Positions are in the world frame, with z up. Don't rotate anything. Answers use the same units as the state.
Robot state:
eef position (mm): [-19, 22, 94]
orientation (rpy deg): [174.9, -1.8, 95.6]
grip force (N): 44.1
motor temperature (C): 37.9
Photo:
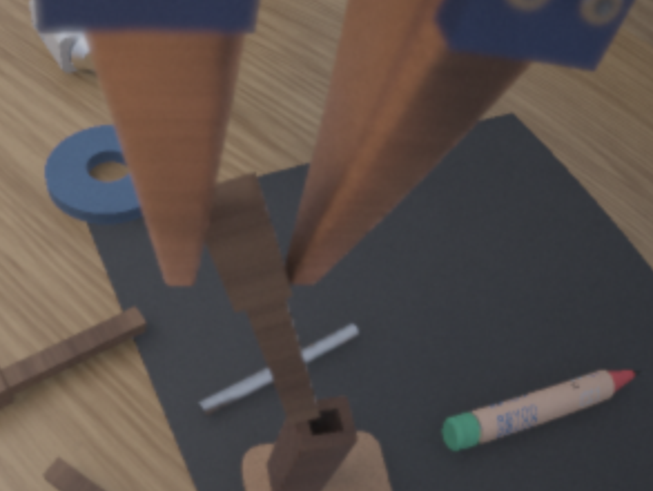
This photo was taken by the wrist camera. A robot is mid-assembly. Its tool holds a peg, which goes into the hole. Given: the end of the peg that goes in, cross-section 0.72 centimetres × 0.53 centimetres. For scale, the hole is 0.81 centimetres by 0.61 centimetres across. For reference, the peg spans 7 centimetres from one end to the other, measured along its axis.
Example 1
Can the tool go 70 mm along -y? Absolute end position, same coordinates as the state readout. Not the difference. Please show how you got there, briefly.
Now at [-19, 22, 94]
Move by [0, -70, 0]
x: -19 + 0 = -19
y: 22 - 70 = -48
z: 94 + 0 = 94
So: [-19, -48, 94]

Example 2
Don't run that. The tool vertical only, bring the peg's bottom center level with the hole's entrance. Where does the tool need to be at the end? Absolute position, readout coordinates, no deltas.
[-19, 22, 92]
